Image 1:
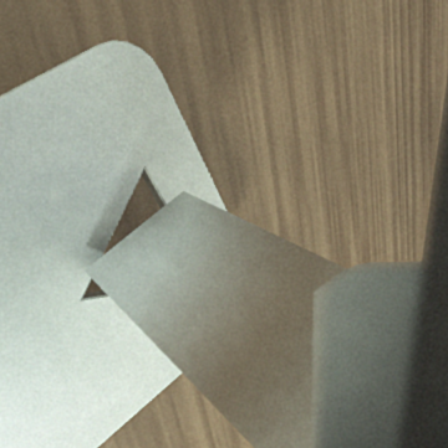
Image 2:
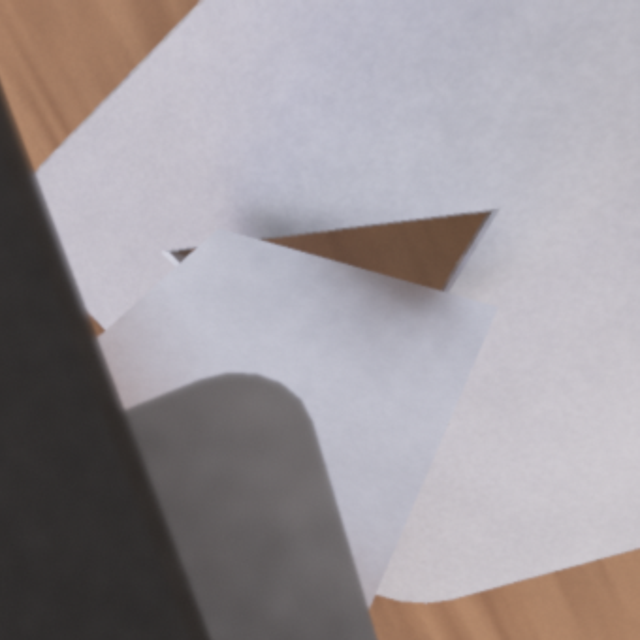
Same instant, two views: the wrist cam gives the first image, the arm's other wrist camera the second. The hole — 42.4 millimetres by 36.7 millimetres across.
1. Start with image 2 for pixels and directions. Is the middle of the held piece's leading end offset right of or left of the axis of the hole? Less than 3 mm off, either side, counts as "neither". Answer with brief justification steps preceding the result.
Tip at [325, 329], hole at [326, 311]
Gap along the axis ≈ 5.4 mm
Pushed straight in, it lands at [335, 310]
Its miss has a component of 7.8 px right
Scale that way ≈ 7.34 px/mm
Offset = 7.8 / 7.34 = 1.1 mm
Answer: neither
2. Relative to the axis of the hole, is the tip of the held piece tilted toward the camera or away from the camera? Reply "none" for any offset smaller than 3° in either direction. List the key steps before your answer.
Tip at [325, 329]
10 mm back along its center line: [305, 358]
If it were straight, that would be at [306, 367]
The difference has a component of 8.1 px toward the camera
At about 6.24 px/mm, that's 8.1 / 6.24 = 1.3 mm
Its rear end leans asin(1.3 / 10) = 7° that way, so its tip points away from the camera
Answer: away
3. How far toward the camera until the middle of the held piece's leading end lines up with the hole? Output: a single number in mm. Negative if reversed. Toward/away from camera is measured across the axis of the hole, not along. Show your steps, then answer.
Image 2: tip at [325, 329], hole at [326, 311]
Image 1: tip at [152, 254], hole at [148, 250]
Let g be the gap along the axis, d the offset away from image 2's camera, and s the offset to the right in image 2
s ≈ 1.1 mm
In image 2 it looks 2.4 mm out along the axis: 0.54 g + 0.84 d - 0.01 s = 2.4
In image 1 it looks 0.5 mm across the axis (down is positive): -1.0 d - 0.05 s = 0.5
Solving: g = 5.3 mm, d = -0.6 mm
Answer: -0.6
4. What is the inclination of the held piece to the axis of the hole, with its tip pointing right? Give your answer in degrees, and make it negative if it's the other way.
4
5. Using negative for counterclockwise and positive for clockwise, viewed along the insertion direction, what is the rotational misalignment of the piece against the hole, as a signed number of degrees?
+24°
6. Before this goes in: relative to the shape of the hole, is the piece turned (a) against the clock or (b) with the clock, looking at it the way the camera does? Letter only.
b
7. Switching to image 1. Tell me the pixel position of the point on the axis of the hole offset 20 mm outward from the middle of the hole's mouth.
[179, 263]
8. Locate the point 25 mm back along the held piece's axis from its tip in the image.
[194, 285]
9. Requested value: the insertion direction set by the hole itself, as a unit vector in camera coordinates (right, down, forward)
[-0.59, -0.26, 0.77]
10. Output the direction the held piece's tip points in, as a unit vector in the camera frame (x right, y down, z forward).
[-0.58, -0.39, 0.71]
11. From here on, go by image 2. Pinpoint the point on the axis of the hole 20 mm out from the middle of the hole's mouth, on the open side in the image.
[288, 386]
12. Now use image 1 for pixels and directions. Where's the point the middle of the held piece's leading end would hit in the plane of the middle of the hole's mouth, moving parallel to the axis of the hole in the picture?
[144, 251]
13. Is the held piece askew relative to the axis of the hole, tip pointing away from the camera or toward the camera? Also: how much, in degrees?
4° toward
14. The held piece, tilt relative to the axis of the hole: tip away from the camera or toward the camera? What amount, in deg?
4° toward
